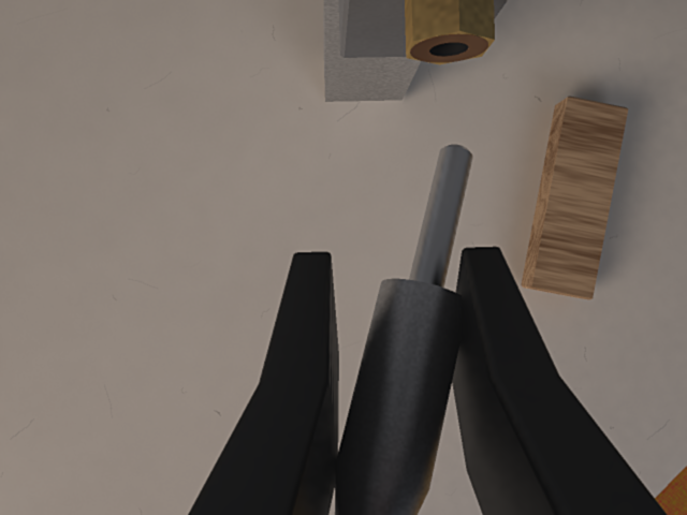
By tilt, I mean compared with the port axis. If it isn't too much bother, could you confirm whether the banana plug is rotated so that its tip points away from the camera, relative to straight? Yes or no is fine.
Yes
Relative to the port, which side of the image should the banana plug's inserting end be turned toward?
Left
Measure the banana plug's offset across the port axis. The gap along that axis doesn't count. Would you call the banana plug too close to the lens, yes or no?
Yes
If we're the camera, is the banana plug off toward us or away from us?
toward us
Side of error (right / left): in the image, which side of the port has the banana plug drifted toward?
Right
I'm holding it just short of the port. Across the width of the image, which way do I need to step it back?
To the left.
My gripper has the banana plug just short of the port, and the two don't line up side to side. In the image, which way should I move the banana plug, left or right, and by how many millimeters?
Left, 0.6 mm
